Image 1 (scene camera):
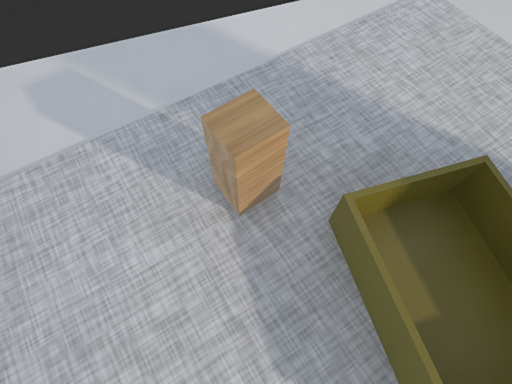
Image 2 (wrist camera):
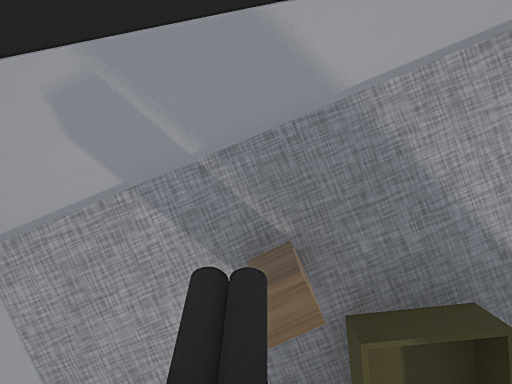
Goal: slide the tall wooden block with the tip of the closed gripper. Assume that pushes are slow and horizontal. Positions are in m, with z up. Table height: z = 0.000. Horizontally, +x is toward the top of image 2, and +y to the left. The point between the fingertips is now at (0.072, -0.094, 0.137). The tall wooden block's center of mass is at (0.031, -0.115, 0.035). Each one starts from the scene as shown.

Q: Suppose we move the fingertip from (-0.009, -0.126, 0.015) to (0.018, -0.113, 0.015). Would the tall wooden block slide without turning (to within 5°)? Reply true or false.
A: false

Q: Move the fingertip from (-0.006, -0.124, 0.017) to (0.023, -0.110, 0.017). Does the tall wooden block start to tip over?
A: No.
